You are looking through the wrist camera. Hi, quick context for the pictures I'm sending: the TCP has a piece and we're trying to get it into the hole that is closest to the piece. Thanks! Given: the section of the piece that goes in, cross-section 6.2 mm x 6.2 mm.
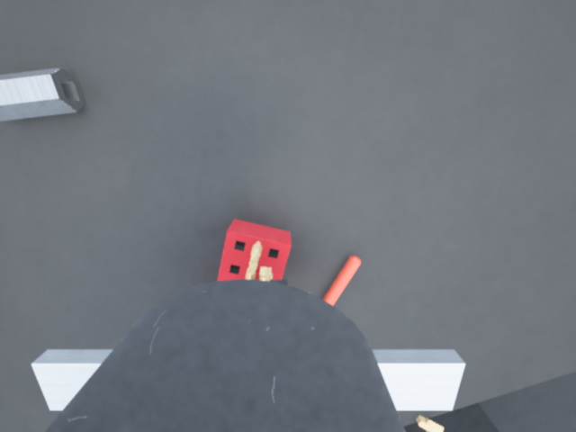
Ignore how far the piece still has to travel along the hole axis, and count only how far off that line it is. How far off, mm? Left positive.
3.7 mm
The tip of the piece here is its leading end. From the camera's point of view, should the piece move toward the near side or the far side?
Toward the near side.
